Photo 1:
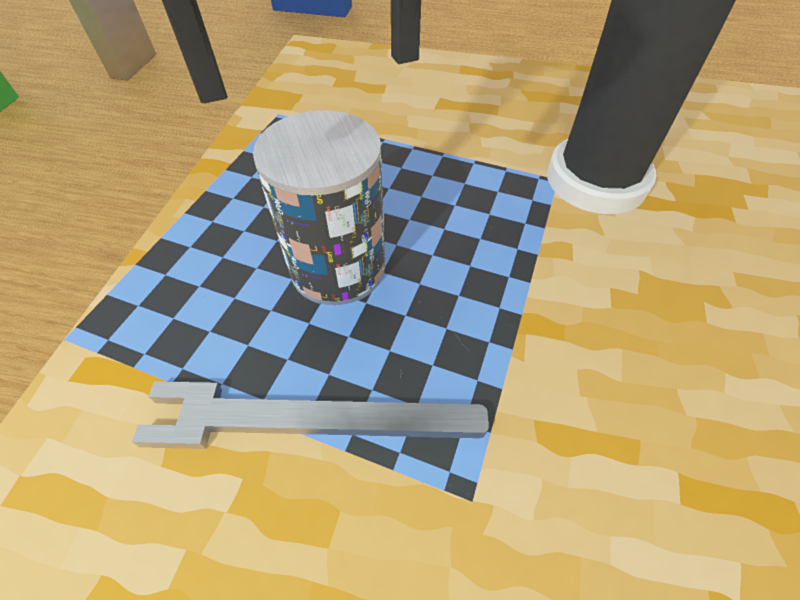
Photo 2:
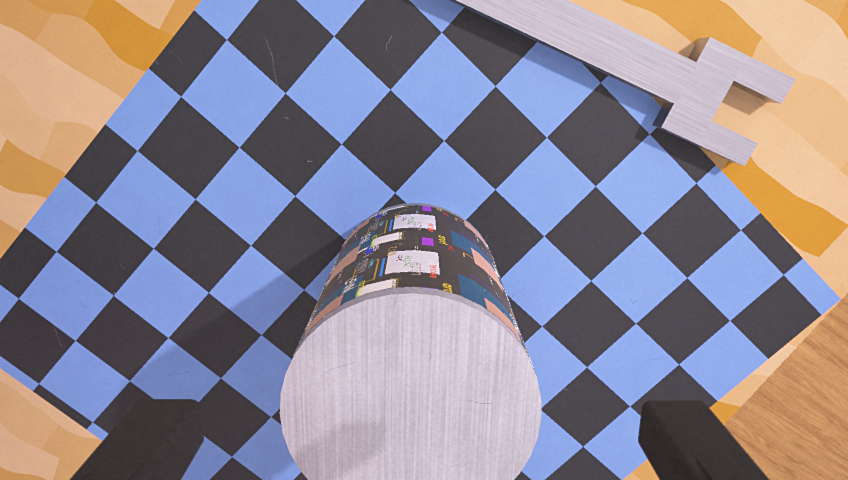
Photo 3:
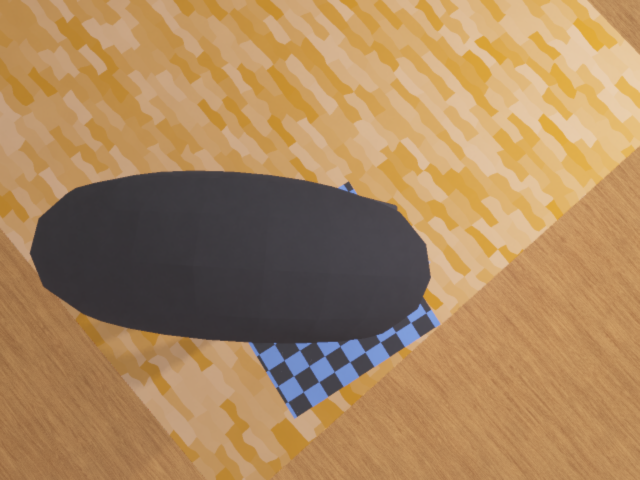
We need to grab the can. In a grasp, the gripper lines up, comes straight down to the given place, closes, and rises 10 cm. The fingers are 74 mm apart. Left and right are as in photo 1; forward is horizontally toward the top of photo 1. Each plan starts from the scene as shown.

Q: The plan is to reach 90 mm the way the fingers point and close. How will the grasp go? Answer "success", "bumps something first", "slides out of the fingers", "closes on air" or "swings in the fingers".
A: slides out of the fingers

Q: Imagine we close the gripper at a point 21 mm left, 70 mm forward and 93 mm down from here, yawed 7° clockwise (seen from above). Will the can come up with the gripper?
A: No

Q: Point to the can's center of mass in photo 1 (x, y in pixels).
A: [329, 215]

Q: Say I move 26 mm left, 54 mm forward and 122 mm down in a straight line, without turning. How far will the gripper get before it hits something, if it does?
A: About 67 mm

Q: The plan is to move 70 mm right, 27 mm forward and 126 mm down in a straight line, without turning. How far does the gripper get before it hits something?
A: About 70 mm

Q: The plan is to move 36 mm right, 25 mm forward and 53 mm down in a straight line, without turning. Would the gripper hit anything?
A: No.
